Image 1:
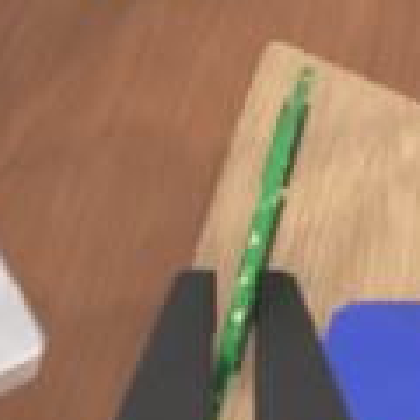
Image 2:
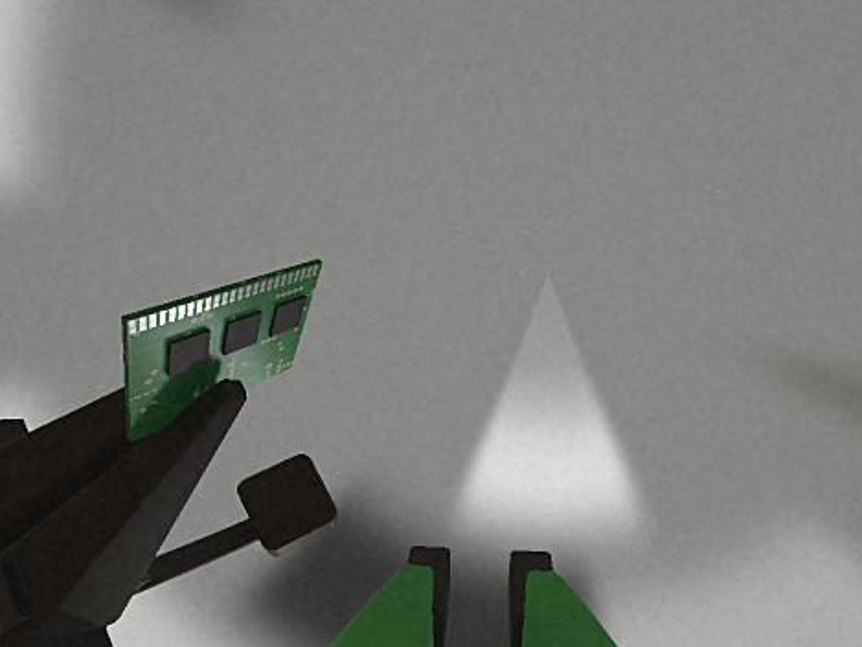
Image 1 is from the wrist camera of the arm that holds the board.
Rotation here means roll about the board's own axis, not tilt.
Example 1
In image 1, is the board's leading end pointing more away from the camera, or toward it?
away
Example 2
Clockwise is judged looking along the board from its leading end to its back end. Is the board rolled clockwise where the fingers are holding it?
no
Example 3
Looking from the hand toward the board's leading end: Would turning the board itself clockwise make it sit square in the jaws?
no
